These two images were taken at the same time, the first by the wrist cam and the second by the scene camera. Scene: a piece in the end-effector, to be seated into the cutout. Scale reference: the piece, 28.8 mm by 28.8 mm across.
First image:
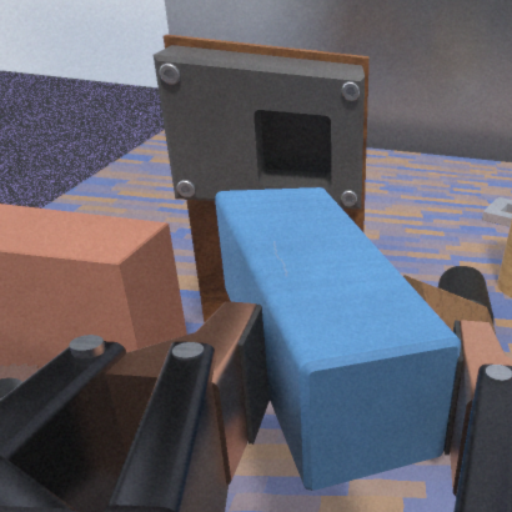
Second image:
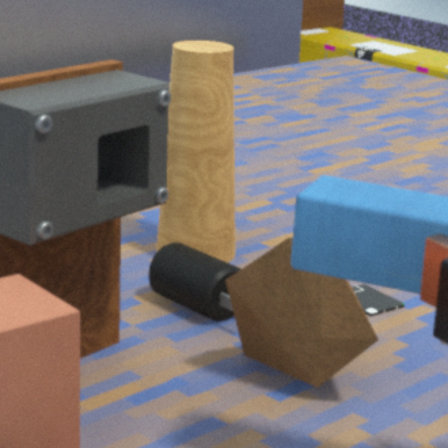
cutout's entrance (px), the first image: x=294, y=151
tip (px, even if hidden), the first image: x=274, y=239
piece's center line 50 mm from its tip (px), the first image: x=329, y=329
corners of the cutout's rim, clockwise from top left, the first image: x=253, y=109, x=331, y=116, x=331, y=189, x=258, y=185
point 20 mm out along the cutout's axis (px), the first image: x=291, y=165
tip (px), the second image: x=305, y=220
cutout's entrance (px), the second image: x=123, y=164
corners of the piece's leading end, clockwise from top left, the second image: x=296, y=196, x=319, y=176, x=314, y=243, x=290, y=265
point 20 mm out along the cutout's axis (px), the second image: x=159, y=175
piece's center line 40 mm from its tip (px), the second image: x=411, y=240
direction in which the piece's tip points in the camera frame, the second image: [-0.94, -0.19, 0.30]
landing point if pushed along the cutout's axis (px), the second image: x=123, y=164
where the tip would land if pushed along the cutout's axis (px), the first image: x=294, y=150
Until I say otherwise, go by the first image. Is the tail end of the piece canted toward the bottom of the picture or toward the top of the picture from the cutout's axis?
down
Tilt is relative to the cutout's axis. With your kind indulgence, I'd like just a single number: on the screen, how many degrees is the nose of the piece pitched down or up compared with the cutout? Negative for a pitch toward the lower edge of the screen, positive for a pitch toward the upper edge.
+3°
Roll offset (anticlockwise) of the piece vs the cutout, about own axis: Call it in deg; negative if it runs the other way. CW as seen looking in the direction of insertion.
0
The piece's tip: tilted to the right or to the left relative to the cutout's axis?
left
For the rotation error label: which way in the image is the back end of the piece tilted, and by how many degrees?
Right, 18°
